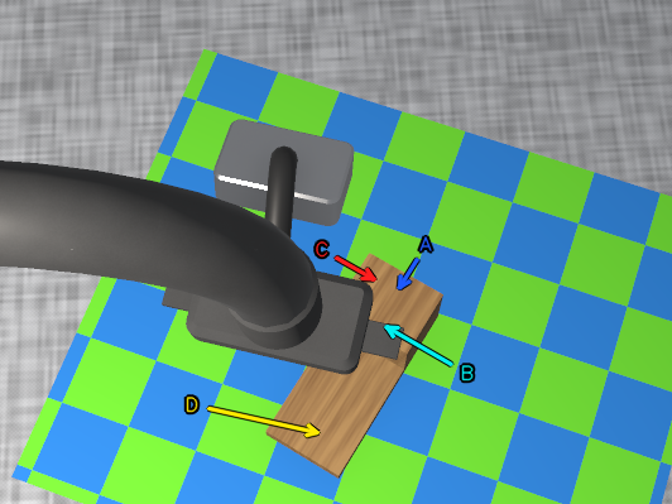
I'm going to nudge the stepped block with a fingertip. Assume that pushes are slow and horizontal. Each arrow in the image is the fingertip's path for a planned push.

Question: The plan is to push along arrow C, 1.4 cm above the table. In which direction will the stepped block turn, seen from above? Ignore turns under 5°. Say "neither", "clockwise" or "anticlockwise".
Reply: clockwise
